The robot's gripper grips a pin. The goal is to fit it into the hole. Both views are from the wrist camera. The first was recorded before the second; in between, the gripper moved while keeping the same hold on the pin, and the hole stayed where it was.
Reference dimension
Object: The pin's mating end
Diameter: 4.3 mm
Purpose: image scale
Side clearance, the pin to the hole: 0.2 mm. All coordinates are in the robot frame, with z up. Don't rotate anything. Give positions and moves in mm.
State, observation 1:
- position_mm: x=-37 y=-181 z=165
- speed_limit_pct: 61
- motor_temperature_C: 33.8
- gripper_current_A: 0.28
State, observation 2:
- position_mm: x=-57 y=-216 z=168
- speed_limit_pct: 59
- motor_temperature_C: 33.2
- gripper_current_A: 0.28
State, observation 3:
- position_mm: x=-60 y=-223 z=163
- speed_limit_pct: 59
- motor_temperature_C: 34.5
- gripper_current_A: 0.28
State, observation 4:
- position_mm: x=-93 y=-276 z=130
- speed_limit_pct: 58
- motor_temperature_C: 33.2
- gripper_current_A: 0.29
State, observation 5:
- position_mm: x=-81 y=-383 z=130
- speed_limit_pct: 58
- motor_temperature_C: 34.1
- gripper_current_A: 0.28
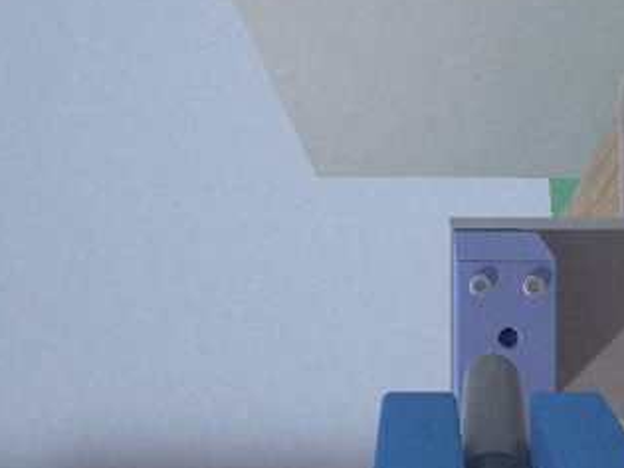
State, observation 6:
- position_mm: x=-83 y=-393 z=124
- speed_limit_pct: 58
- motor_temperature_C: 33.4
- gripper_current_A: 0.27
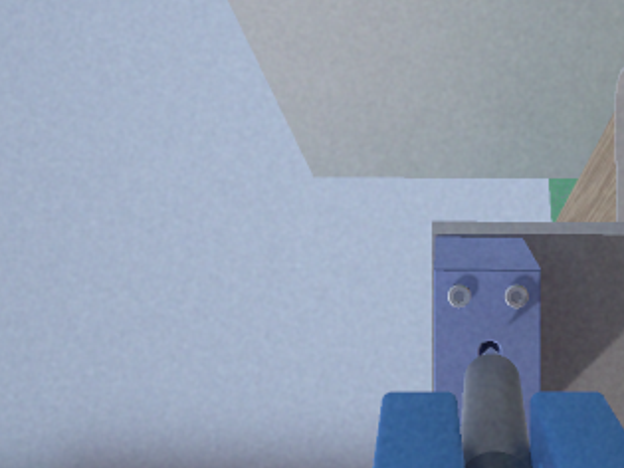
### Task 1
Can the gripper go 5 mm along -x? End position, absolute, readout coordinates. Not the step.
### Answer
x=-88 y=-393 z=124
